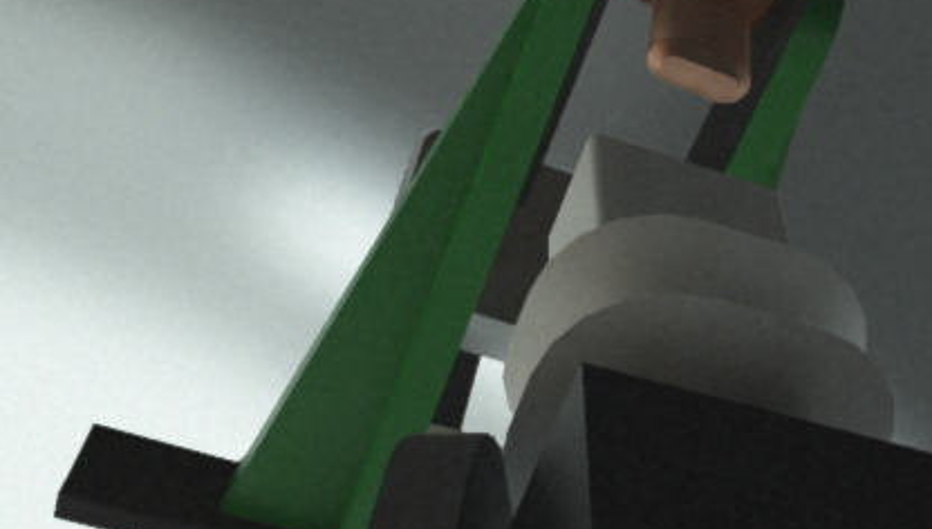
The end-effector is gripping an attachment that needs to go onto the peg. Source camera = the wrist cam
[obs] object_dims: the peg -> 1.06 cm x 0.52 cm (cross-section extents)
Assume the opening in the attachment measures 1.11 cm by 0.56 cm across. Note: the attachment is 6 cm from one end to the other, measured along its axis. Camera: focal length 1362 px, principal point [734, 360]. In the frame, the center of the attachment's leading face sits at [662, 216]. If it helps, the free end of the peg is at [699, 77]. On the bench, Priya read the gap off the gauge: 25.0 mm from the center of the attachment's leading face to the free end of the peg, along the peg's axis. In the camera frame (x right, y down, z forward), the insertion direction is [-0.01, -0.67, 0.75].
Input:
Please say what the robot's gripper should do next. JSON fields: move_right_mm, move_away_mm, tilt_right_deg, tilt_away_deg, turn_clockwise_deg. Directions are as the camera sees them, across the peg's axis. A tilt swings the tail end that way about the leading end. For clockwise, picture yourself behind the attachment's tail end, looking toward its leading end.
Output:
{"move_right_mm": 2.8, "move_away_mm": 1.1, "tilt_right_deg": -6, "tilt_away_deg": 5, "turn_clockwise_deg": 0}
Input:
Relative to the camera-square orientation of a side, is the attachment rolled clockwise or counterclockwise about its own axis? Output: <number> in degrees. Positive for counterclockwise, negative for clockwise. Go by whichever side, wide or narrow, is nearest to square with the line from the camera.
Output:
-29
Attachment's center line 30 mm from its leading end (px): [699, 448]
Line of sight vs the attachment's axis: 31°
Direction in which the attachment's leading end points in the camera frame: [-0.12, -0.60, 0.79]
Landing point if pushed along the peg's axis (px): [670, 66]
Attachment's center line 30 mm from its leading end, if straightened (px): [648, 476]
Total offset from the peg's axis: 3.0 mm
